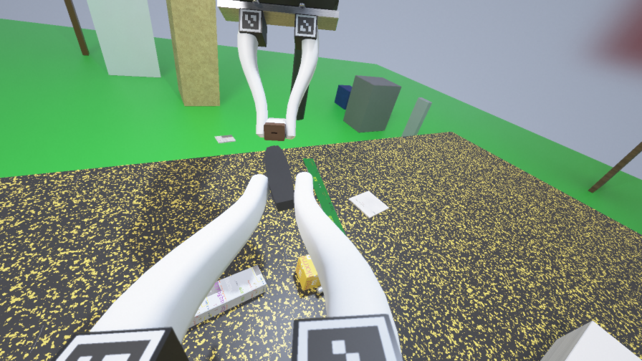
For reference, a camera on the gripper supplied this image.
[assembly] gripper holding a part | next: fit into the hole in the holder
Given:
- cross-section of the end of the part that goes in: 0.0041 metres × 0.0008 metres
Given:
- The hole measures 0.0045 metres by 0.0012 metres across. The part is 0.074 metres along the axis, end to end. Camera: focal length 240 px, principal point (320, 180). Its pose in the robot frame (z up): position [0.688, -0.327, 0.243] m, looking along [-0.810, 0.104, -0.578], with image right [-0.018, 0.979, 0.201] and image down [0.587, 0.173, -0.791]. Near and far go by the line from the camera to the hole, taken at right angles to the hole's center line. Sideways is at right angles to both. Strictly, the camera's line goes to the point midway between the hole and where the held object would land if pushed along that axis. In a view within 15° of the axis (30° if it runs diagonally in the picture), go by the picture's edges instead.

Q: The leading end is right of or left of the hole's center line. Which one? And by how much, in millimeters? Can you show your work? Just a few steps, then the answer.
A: Leading end at (272, 146), hole at (274, 132)
Gap along the axis ≈ 26.7 mm
Pushed straight in, it lands at (277, 135)
Its miss has a component of 3.6 px right
Scale that way ≈ 1.34 px/mm
Offset = 3.6 / 1.34 = 2.7 mm
So: 2.7 mm right
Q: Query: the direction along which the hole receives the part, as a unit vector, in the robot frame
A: [-0.99, -0.02, -0.17]
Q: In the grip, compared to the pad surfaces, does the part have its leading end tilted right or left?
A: Left
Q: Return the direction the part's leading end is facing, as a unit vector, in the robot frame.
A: [-0.95, -0.23, -0.19]
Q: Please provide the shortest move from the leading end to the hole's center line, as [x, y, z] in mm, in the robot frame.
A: [-0.1, -2.4, 1.2]
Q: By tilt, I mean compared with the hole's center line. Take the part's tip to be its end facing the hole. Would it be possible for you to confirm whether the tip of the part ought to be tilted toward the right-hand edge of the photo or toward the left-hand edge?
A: It ought to be tilted toward the right-hand edge.
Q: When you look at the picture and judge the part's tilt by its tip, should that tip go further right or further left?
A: The tip should go further right.
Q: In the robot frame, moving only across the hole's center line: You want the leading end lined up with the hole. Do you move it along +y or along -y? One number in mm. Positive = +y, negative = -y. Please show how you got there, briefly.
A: Move right ≈ -2.7 mm, along [0.03, 0.96, -0.29]
Move farther from the camera ≈ -0.4 mm, along [0.17, -0.29, -0.94]
y: -2.7 × 0.96 + -0.4 × -0.29 = -2.5 mm
So: -2.5
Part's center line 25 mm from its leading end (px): (275, 160)
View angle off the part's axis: 19°
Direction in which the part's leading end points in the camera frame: [-0.25, -0.45, 0.86]
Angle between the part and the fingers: 12°
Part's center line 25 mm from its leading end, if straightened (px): (266, 159)
